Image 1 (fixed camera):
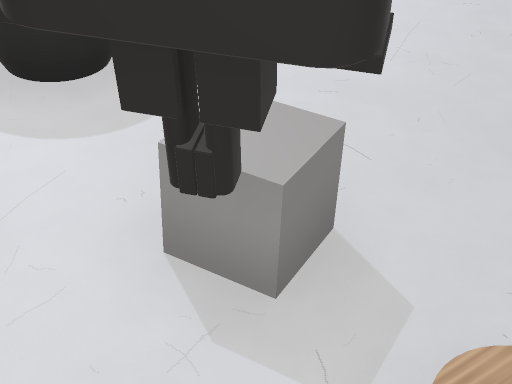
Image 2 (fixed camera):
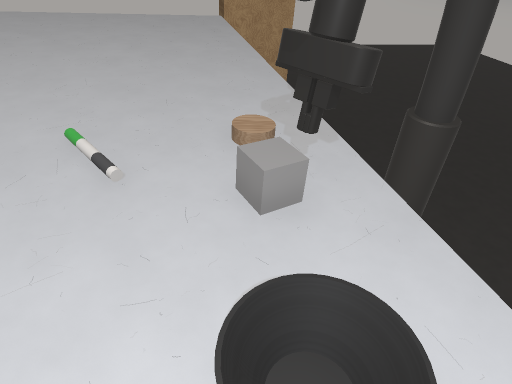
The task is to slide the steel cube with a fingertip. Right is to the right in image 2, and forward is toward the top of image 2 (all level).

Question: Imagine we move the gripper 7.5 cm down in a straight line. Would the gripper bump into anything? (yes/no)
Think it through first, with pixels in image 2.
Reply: Path of the gripper's tip: (307, 130) to (298, 183)
Height above the table: 6.9 cm to -0.6 cm
After 6.8 cm, a finger hits the table at (300, 175).
Answer: yes
